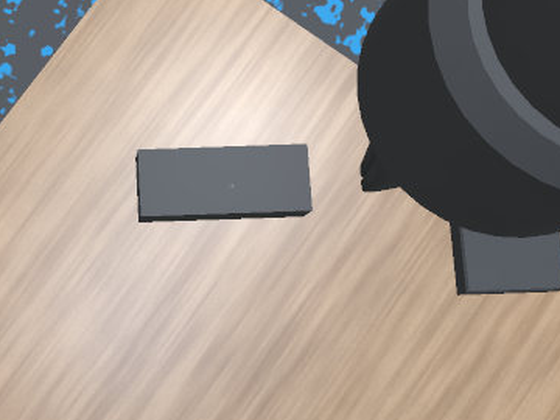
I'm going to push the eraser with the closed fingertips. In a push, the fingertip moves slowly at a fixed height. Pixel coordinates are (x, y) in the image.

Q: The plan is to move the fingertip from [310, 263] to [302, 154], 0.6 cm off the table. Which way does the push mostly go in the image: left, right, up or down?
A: up

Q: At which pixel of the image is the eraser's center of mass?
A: [221, 183]

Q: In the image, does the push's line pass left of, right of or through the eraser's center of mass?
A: Right of it

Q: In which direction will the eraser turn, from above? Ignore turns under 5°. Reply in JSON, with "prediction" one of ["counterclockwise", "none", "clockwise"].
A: {"prediction": "counterclockwise"}
